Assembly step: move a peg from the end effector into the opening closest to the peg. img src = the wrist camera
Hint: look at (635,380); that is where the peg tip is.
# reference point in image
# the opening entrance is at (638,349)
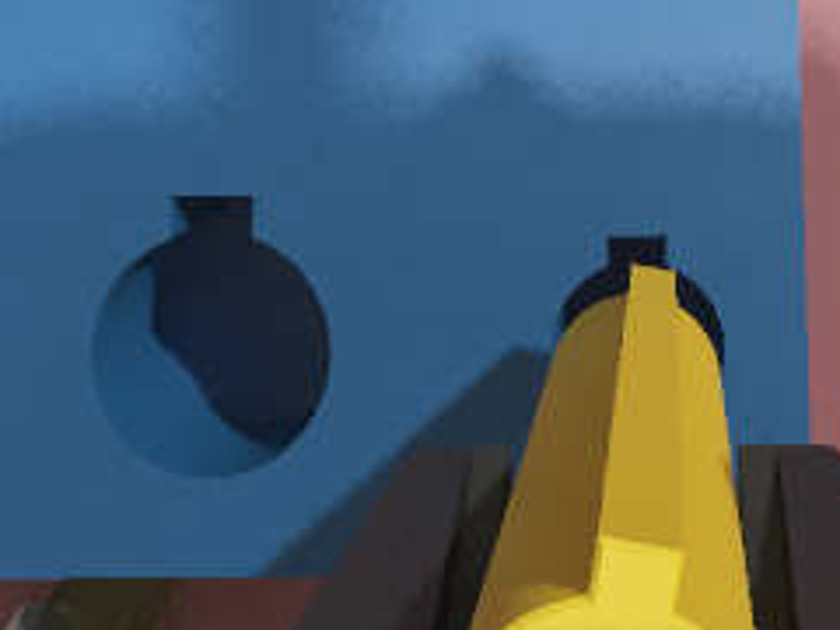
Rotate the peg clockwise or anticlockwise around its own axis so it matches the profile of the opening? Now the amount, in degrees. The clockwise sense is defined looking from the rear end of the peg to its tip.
Anticlockwise, 10.8 degrees

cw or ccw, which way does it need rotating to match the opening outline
ccw

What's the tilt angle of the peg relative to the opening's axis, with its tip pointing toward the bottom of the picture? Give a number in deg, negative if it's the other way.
0.0

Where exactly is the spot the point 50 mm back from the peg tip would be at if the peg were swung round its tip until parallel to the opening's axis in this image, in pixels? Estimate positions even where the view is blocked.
(618,586)

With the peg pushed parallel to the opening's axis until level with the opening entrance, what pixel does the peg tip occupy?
(638,344)
